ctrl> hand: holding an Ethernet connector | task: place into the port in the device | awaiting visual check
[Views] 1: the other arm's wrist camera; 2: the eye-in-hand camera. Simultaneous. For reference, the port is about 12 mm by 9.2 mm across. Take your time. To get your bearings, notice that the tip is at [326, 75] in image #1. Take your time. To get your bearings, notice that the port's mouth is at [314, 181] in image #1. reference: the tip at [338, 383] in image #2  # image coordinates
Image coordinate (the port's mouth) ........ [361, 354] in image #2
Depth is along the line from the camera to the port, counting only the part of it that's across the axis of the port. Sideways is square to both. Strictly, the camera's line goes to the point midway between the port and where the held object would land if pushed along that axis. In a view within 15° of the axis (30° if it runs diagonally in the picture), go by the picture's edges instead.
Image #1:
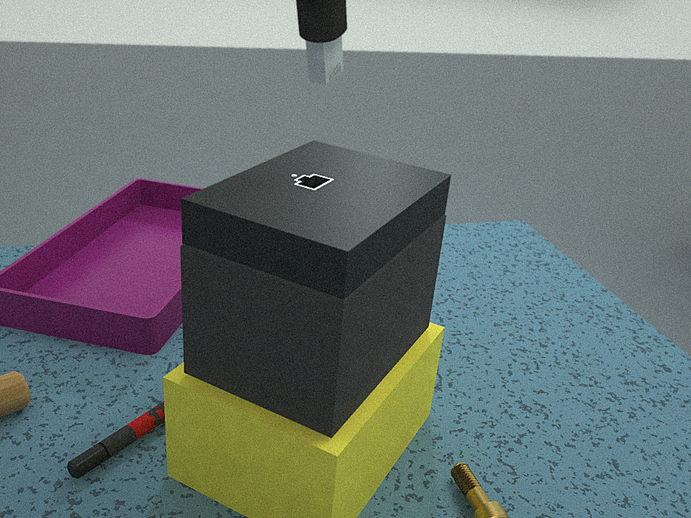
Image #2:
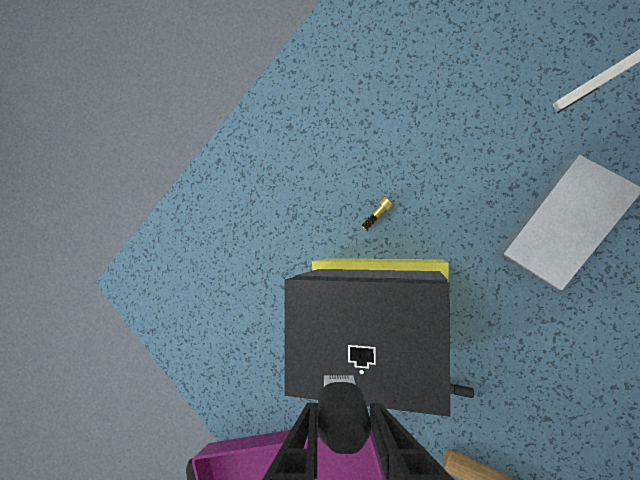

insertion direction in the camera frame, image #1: [-0.08, 0.89, 0.45]
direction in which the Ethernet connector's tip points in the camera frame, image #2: [0.00, 0.02, 1.00]
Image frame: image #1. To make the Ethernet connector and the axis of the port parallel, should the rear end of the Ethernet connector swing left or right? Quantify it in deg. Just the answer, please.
right, 7 degrees
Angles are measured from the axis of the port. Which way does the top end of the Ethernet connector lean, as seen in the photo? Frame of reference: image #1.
Left
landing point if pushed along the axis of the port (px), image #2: [354, 354]
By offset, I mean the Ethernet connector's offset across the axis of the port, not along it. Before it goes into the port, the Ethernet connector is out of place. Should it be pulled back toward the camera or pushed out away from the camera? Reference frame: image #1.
Pulled back
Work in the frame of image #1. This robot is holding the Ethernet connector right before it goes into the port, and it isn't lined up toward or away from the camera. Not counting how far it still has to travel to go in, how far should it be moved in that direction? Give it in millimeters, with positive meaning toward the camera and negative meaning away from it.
+3.1 mm
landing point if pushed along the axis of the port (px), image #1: [319, 179]
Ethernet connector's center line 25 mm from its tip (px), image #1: [321, 1]
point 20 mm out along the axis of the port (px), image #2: [354, 369]
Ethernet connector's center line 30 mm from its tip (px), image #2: [343, 423]
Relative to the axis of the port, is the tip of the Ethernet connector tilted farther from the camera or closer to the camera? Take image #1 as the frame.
farther
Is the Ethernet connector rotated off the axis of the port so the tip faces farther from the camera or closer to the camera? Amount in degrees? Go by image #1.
farther, 14 degrees
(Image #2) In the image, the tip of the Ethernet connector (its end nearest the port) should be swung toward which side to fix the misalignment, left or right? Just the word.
right
